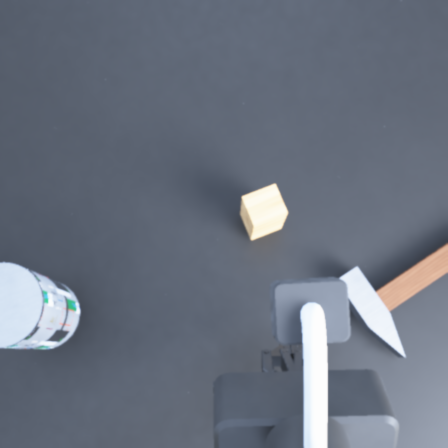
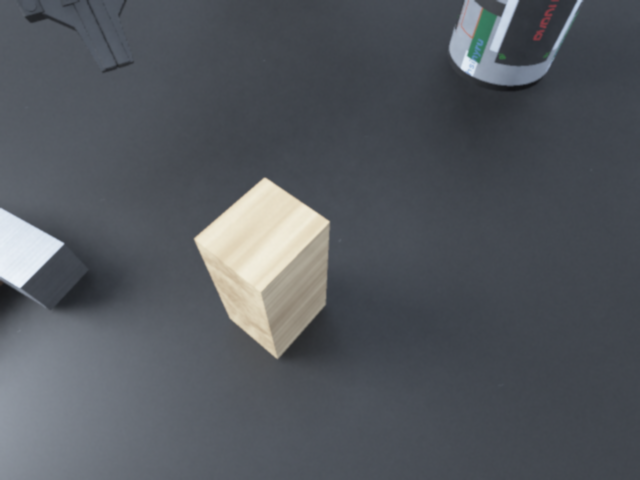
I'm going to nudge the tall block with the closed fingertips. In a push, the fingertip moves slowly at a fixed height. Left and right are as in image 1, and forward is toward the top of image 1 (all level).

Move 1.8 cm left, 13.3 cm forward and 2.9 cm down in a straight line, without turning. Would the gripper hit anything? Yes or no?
Yes
